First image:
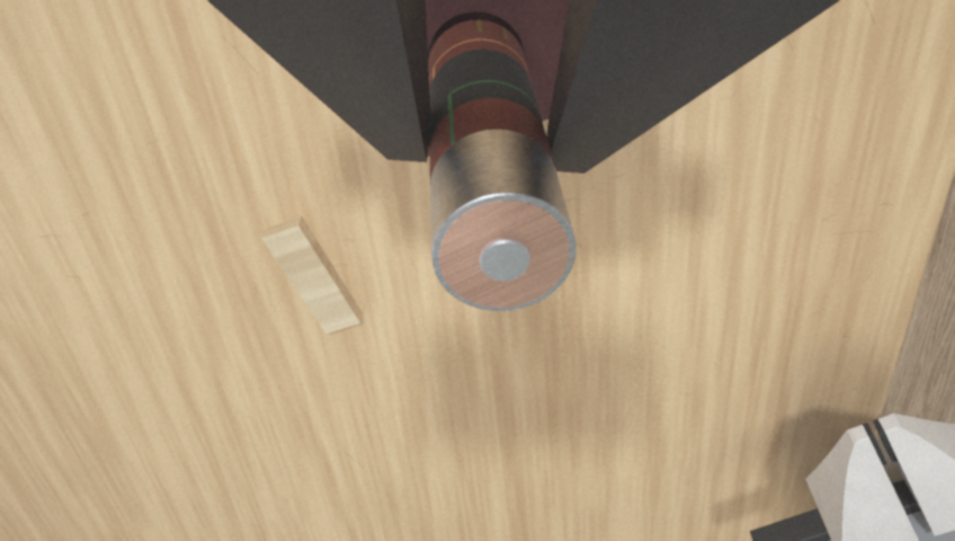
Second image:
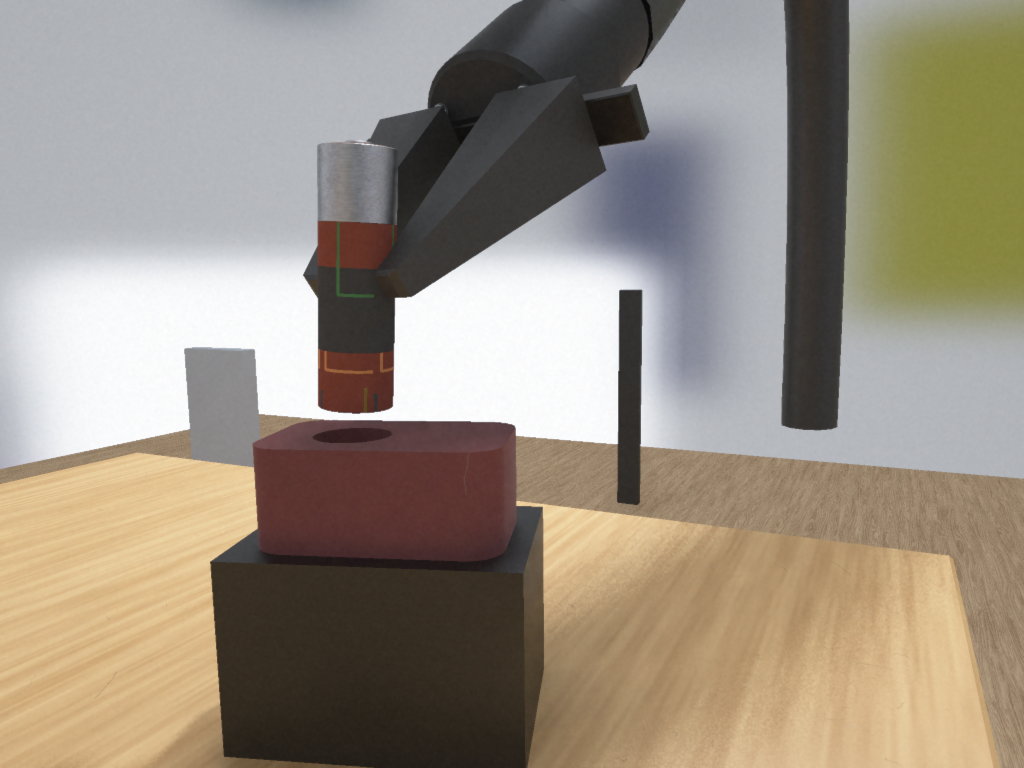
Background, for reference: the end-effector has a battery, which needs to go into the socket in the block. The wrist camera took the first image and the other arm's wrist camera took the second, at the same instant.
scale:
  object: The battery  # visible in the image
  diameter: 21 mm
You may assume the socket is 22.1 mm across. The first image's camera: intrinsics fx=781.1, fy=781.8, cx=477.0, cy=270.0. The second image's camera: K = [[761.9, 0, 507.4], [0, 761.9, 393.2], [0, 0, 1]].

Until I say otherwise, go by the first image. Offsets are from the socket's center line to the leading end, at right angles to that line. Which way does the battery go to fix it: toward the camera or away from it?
Away from the camera, 2 mm.

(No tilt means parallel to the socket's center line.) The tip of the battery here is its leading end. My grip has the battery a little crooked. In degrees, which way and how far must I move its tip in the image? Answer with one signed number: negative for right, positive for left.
-5°

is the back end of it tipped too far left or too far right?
right
